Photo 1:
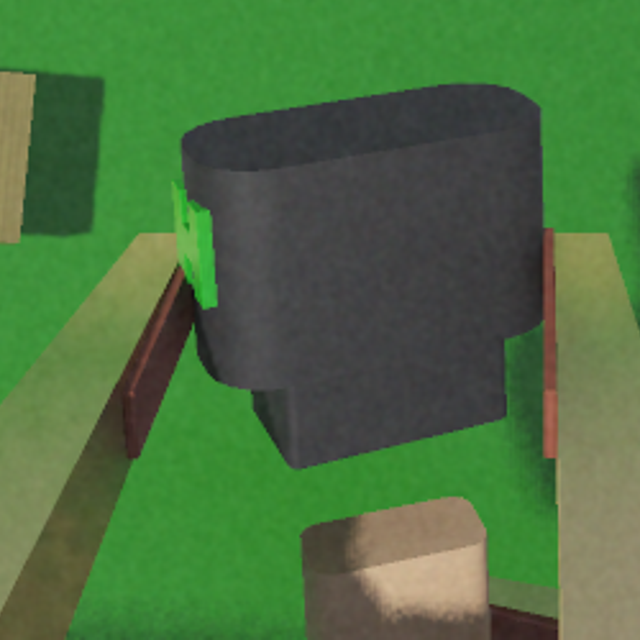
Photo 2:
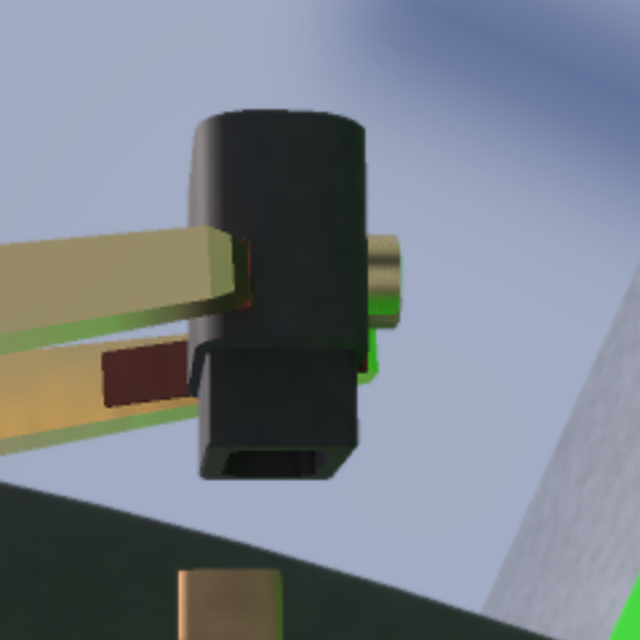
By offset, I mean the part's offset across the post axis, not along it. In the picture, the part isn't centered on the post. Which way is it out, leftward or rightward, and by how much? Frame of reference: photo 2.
Rightward, 4 mm
